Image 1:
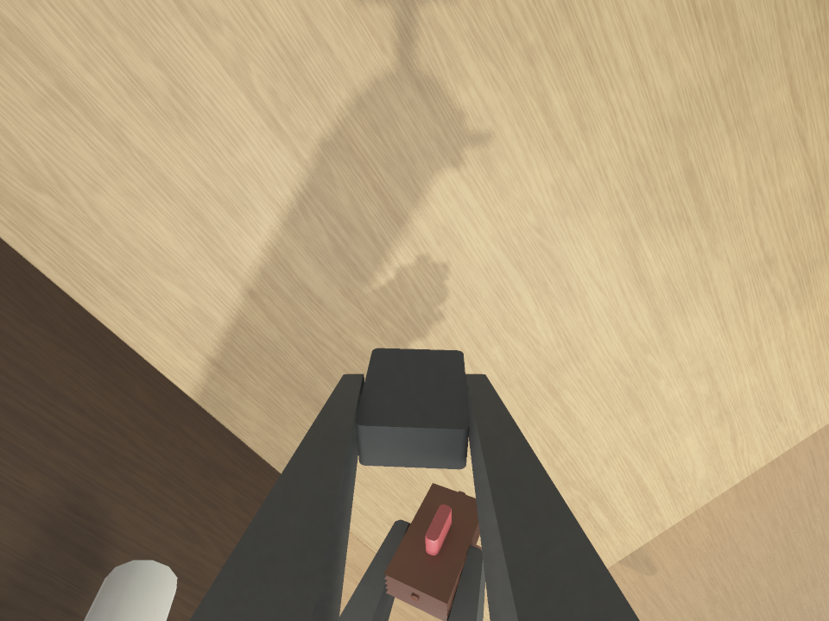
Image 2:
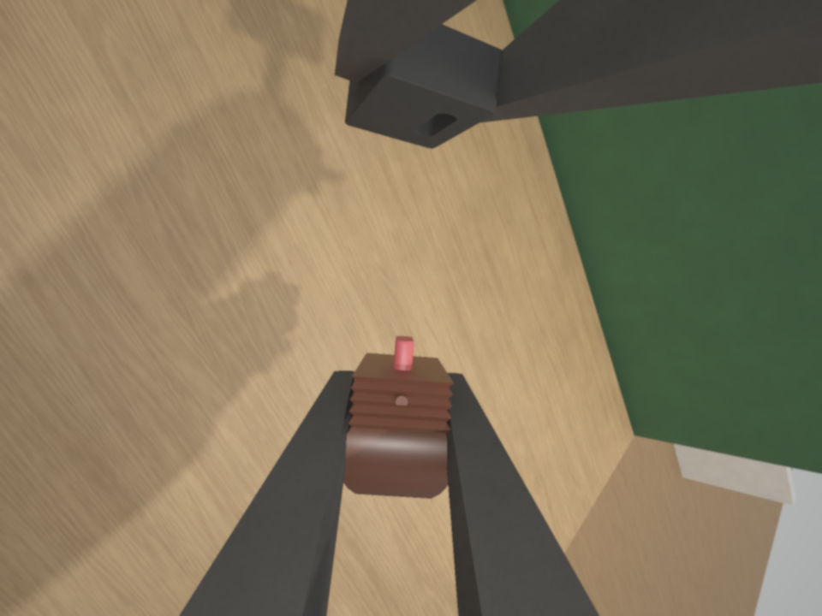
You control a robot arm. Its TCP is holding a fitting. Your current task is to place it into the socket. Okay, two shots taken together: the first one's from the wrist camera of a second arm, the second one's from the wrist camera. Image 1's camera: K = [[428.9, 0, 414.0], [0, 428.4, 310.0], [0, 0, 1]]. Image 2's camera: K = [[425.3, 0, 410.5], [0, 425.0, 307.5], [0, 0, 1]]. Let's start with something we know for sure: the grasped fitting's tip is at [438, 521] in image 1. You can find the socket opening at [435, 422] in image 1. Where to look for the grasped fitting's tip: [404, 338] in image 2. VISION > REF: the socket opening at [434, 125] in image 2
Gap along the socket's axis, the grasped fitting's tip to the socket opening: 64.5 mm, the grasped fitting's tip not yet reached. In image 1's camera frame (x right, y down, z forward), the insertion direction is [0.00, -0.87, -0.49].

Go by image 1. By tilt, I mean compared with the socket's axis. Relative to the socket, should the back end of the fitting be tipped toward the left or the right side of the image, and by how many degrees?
Toward the left side, 2 degrees
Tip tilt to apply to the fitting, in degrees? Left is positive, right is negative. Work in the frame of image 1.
-2°
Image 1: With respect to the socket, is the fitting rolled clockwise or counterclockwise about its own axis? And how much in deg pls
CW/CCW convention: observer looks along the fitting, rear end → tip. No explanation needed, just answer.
23° counterclockwise
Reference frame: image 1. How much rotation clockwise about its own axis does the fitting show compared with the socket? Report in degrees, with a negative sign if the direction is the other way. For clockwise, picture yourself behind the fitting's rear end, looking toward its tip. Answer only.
-23
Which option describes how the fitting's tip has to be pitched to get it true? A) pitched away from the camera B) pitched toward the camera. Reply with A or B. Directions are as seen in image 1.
B
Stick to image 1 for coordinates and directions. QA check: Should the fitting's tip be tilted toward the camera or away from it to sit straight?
The tip should be tilted 2° toward the camera.
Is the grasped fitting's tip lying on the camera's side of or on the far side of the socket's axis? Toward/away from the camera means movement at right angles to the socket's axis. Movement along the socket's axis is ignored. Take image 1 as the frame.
far side
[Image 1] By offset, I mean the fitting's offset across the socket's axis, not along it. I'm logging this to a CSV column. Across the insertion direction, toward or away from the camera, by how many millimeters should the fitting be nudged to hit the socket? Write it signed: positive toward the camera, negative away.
9.0
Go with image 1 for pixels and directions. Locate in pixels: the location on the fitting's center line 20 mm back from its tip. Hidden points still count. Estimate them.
[439, 552]
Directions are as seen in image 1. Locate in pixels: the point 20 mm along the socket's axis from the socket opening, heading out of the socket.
[434, 464]
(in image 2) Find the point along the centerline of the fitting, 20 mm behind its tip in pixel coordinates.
[399, 400]
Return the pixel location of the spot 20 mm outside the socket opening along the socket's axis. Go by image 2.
[425, 193]
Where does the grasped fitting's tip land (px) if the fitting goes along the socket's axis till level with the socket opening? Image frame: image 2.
[429, 136]
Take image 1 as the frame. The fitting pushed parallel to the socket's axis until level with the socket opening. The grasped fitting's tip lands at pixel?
[444, 404]
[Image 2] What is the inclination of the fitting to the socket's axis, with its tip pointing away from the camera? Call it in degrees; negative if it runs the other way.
1
